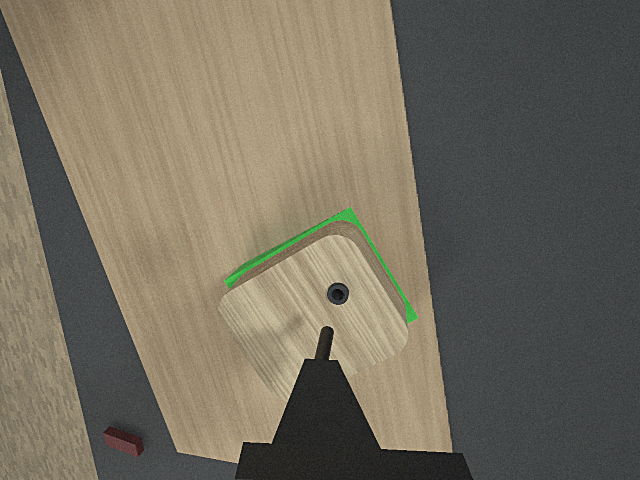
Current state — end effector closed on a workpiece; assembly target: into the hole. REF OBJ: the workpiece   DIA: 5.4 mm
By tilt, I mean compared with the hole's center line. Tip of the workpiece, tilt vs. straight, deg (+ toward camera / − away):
9°
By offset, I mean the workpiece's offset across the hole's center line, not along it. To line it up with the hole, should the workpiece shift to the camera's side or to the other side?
the camera's side
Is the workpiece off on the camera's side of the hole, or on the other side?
the other side
